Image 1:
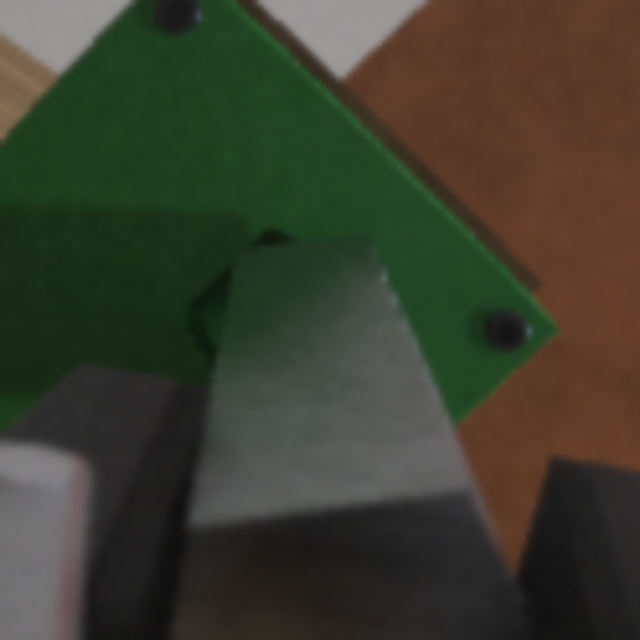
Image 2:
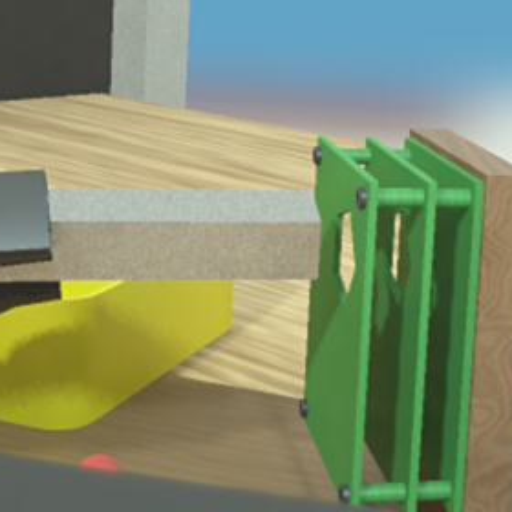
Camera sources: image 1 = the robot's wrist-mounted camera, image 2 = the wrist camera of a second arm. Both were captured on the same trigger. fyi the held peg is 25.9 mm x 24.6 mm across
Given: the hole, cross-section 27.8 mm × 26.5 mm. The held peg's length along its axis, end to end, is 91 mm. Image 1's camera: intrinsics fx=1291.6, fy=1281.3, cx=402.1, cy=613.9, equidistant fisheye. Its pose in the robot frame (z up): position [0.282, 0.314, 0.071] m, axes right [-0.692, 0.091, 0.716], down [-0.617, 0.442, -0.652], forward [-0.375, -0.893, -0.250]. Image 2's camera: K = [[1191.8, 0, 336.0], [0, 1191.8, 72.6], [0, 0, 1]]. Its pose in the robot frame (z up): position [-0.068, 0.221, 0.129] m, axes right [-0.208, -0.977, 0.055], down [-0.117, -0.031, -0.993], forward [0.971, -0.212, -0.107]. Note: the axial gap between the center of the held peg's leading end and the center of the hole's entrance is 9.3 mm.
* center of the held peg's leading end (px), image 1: (312, 326)
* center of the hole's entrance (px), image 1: (286, 331)
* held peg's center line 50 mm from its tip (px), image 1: (326, 454)
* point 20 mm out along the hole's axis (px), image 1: (287, 370)
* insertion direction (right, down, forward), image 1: [-0.09, -0.44, 0.89]
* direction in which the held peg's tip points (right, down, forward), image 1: [-0.09, -0.44, 0.89]
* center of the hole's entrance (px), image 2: (343, 254)
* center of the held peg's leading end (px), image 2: (311, 239)
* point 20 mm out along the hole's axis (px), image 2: (273, 254)
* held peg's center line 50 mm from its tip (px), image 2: (131, 239)
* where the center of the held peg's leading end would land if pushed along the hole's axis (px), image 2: (344, 239)
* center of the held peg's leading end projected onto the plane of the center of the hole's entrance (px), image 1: (310, 310)
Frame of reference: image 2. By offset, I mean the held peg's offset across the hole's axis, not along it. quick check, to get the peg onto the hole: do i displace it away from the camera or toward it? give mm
away from the camera, 1.3 mm
